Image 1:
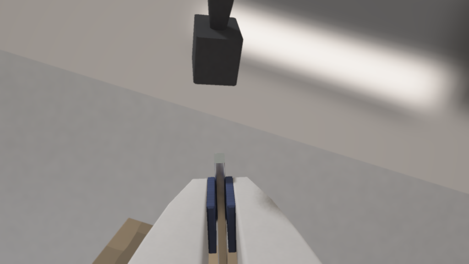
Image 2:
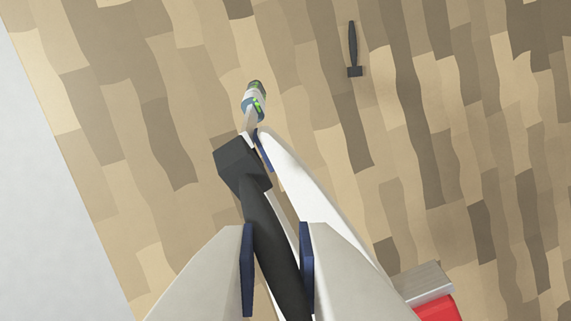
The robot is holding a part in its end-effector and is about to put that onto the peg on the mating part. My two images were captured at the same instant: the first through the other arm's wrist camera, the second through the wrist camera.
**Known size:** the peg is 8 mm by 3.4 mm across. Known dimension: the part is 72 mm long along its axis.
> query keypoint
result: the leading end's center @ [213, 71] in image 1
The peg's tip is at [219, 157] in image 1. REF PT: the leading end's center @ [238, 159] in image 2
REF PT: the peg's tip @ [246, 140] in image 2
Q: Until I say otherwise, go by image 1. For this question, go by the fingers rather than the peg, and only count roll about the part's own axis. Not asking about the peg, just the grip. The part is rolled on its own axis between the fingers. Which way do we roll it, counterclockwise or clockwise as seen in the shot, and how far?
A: Clockwise, 27°
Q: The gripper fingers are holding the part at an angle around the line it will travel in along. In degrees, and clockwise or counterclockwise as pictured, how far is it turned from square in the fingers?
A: 27 degrees, counterclockwise
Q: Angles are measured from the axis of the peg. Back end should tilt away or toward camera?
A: away
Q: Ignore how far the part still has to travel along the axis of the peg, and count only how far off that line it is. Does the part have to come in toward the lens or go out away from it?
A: in
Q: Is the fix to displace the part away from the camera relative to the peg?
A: No
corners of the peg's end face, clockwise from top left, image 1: [214, 153], [224, 152], [225, 162], [214, 163]
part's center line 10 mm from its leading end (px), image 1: [216, 39]
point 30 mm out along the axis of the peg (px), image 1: [216, 64]
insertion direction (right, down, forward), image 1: [0.02, 0.94, 0.33]
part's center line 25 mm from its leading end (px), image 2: [254, 200]
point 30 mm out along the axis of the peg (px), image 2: [242, 162]
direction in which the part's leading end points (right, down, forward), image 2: [-0.29, -0.51, 0.81]
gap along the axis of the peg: 2.8 cm
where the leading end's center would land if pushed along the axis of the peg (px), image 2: [243, 139]
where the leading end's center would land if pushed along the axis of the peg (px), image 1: [216, 156]
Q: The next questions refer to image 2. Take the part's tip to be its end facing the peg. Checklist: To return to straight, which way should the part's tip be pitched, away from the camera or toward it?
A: The tip should be pitched 10° away from the camera.
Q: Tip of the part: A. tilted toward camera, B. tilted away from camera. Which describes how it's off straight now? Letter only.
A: A
